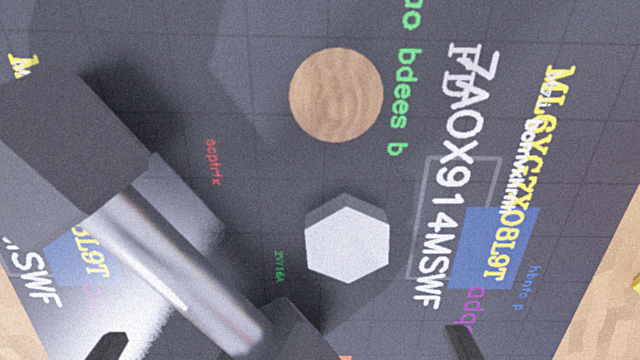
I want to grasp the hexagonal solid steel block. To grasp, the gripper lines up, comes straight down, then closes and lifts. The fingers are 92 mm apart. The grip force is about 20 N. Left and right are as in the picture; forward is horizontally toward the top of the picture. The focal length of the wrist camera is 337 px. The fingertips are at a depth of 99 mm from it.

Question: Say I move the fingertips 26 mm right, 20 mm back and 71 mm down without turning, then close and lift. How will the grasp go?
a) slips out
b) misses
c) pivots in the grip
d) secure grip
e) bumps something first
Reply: d

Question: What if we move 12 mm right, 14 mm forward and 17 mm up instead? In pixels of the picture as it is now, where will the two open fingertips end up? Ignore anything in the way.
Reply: [130, 353] and [529, 345]

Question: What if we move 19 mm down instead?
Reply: [156, 288] and [424, 283]

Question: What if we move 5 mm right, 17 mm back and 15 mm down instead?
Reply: [175, 332] and [434, 327]

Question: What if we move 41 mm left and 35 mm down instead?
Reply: [64, 258] and [305, 254]

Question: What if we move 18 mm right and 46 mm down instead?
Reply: [228, 239] and [448, 235]

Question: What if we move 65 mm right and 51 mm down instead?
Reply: [340, 231] and [552, 227]
